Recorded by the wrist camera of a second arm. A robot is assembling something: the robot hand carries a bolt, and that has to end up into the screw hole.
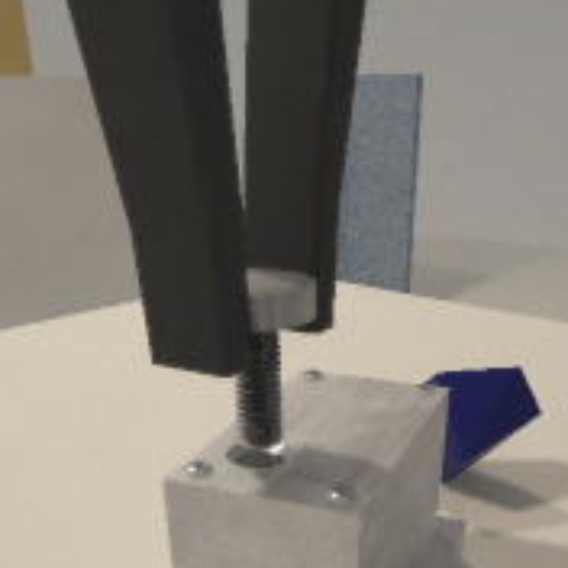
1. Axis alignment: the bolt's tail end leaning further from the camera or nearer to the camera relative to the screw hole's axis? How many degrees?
0°
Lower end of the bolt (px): [260, 440]
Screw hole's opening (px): [260, 453]
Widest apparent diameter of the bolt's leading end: 45 px
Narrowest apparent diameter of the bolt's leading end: 18 px
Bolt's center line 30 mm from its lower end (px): [254, 297]
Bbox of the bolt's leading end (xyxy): [237, 432, 282, 449]
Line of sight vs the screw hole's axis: 66°
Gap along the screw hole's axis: 3.1 mm
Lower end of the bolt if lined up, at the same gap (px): [259, 440]
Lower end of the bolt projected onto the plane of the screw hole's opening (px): [260, 454]
